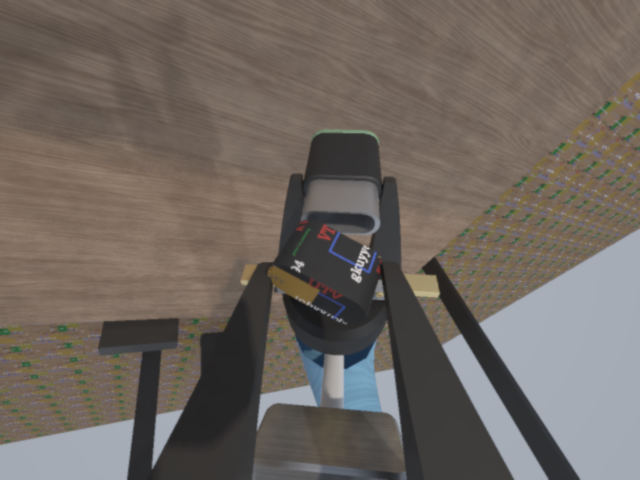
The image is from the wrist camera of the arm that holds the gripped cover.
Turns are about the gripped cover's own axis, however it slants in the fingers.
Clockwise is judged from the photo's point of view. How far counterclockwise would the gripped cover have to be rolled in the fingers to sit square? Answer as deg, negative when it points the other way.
19
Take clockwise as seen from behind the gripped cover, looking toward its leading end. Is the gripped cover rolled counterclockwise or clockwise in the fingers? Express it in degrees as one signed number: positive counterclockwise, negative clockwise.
-19
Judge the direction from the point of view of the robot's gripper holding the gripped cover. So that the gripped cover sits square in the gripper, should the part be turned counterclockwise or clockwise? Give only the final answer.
Counterclockwise
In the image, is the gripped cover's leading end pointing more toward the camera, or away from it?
Away
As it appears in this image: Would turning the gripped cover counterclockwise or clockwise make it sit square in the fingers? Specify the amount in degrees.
Counterclockwise, 19 degrees
